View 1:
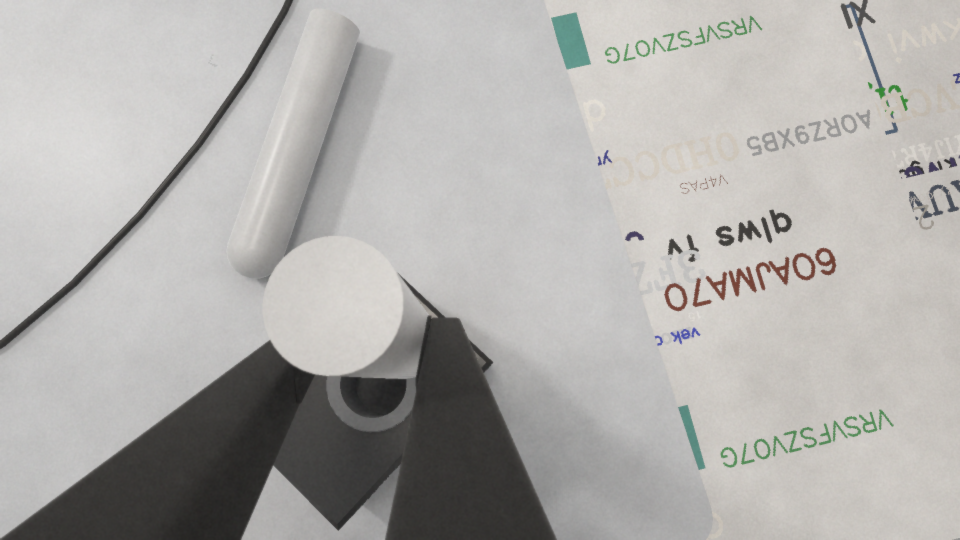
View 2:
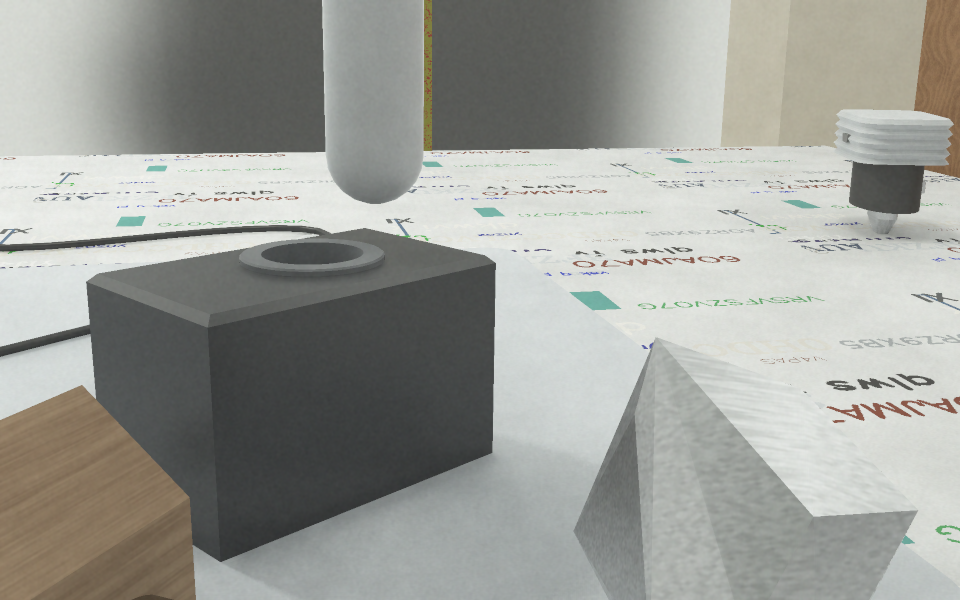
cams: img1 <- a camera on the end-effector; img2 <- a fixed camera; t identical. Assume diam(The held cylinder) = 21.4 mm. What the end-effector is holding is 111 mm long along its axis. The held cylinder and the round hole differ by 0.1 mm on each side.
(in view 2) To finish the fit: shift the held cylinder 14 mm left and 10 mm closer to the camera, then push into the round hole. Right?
Yes. It's already straight, so go ahead.
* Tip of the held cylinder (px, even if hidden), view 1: (408, 344)
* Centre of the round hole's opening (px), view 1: (373, 383)
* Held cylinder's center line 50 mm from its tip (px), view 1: (387, 333)
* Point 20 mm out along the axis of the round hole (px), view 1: (362, 384)
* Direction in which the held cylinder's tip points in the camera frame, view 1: [0.00, 0.16, 0.99]
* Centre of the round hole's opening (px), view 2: (312, 253)
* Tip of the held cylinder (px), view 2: (375, 202)
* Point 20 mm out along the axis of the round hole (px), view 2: (310, 159)
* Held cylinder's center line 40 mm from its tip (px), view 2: (373, 16)
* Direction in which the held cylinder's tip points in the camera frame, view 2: [-0.02, 0.96, 0.26]
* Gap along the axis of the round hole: 9 mm
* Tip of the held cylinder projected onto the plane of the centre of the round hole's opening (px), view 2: (375, 242)
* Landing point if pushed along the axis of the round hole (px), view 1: (411, 346)
